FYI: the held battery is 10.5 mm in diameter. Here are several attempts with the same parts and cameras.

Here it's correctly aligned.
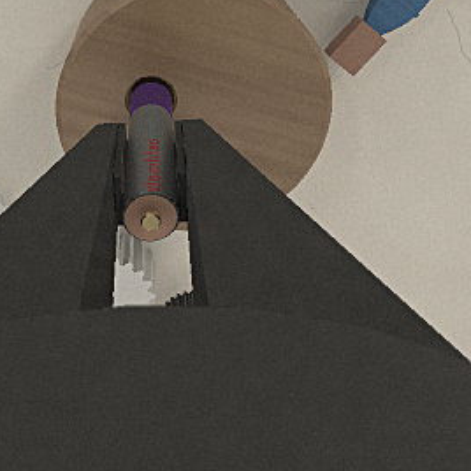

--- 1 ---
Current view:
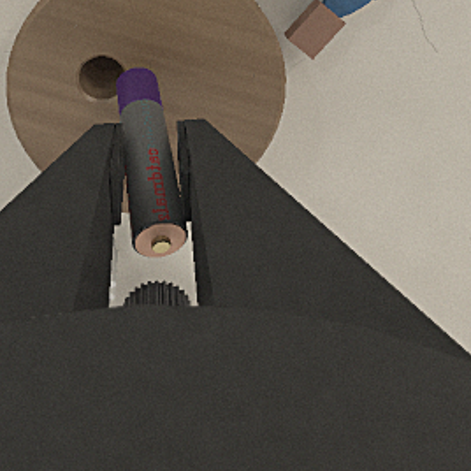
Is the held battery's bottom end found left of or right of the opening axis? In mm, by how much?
right, 8.9 mm

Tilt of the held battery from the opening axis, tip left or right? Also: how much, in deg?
left, 9 degrees

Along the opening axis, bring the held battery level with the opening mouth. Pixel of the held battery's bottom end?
(136, 80)
